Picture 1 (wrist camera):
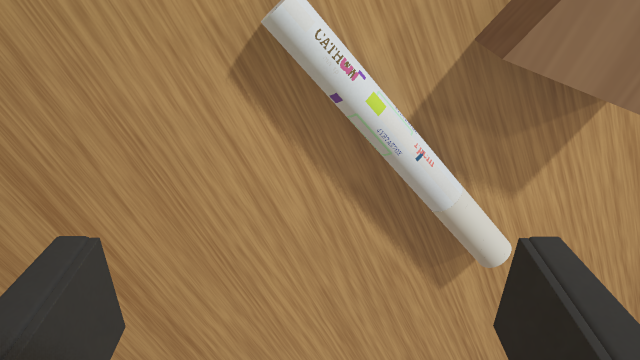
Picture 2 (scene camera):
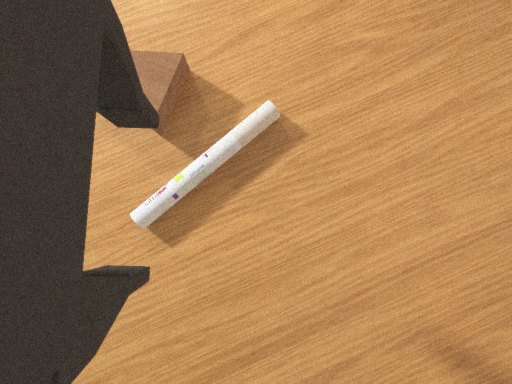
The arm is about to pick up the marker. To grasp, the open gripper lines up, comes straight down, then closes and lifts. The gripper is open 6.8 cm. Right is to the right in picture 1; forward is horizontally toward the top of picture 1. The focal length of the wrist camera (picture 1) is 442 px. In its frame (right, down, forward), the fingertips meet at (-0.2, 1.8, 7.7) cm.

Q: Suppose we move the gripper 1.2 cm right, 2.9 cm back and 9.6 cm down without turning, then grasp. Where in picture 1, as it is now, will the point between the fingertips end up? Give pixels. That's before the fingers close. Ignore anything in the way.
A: (342, 167)

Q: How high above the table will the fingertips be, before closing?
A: 1.0 cm

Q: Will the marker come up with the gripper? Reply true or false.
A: false
